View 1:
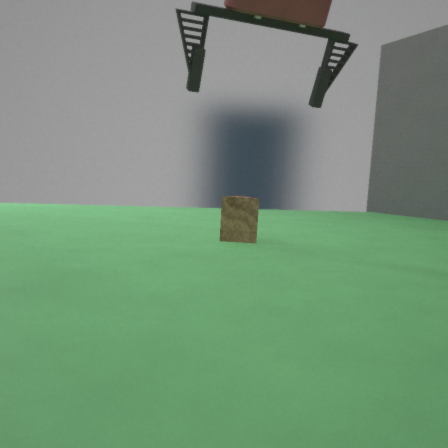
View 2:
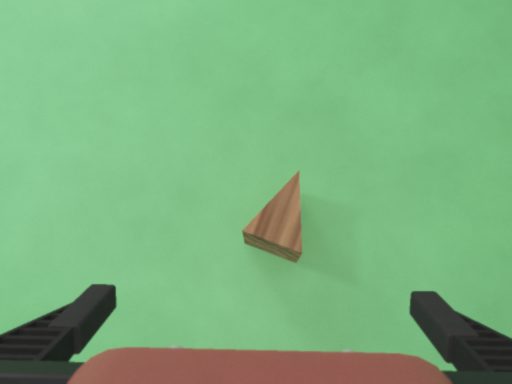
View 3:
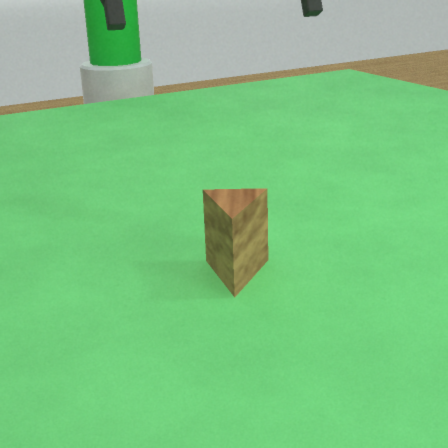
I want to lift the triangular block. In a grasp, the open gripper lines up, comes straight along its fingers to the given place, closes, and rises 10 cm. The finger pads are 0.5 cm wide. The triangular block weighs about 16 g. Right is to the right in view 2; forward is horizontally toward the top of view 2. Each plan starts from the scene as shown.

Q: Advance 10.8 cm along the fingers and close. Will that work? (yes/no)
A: yes

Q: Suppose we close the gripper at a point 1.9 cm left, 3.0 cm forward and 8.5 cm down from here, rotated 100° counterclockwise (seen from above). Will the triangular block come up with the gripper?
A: No.

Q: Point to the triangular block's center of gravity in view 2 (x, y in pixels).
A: (279, 225)

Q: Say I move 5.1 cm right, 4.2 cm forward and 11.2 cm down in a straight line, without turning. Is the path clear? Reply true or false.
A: false

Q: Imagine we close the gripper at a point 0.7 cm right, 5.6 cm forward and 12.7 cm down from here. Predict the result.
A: A finger hits the table on the way in.

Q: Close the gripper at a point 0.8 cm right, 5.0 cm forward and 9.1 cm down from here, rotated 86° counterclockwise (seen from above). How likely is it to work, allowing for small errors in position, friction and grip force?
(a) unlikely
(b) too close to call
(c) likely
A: b
